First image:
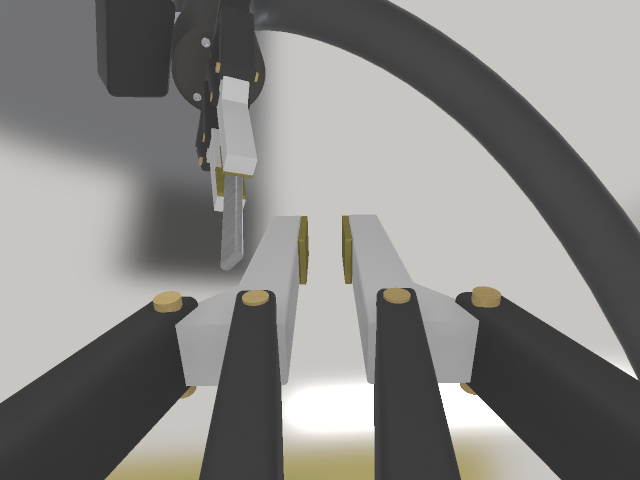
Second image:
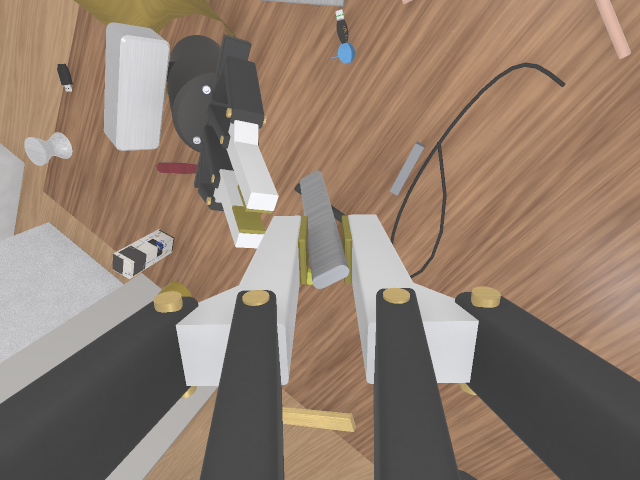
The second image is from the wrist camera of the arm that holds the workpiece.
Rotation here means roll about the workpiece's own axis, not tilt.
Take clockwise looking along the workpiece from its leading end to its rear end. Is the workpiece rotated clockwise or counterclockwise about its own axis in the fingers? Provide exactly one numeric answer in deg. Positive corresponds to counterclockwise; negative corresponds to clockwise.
-27
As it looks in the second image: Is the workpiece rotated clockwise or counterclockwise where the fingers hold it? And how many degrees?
27° counterclockwise
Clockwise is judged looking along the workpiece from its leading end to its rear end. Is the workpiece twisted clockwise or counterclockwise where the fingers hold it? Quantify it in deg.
27° clockwise
